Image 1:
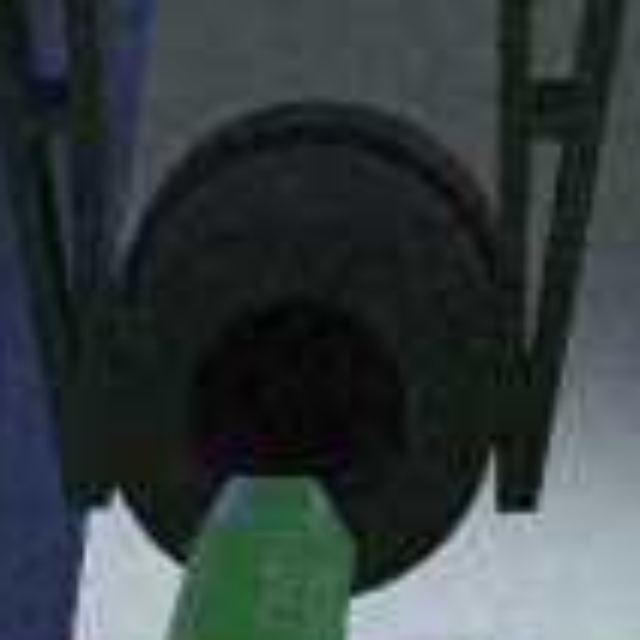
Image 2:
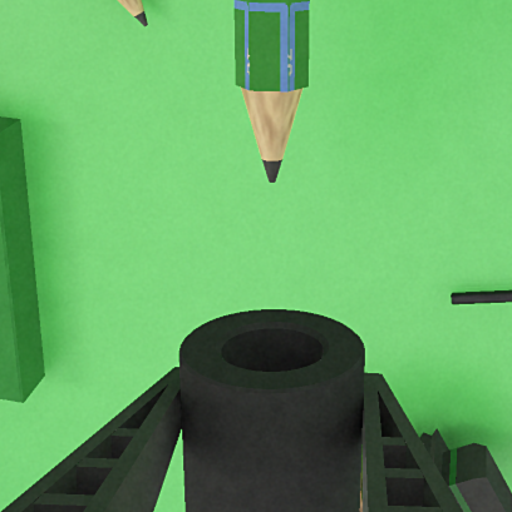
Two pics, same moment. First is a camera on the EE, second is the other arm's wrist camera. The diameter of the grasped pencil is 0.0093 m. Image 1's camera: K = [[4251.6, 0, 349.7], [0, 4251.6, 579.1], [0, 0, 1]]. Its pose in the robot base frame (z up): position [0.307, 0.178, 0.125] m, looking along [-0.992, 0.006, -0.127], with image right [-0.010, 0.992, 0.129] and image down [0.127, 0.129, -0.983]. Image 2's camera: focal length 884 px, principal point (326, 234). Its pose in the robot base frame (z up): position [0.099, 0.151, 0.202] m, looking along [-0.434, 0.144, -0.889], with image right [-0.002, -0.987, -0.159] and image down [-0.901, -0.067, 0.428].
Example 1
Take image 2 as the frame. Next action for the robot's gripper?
It's lined up and straight, so guide it straight in.
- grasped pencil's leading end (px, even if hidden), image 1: (282, 495)
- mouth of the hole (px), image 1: (297, 413)
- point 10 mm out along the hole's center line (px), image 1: (291, 446)
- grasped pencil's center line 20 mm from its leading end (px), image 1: (267, 578)
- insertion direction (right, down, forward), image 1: [0.03, -0.24, 0.97]
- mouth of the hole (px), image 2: (272, 345)
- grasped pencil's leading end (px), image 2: (272, 181)
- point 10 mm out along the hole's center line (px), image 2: (272, 279)
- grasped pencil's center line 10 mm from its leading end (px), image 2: (272, 106)
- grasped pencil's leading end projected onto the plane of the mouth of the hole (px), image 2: (272, 345)
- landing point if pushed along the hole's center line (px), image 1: (297, 413)
